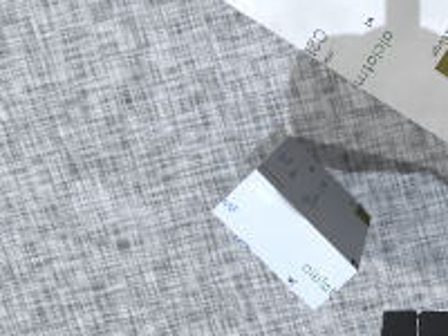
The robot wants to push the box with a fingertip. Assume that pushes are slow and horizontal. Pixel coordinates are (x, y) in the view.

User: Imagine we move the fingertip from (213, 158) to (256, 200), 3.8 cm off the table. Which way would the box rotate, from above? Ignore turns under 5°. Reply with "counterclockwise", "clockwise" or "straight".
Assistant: counterclockwise
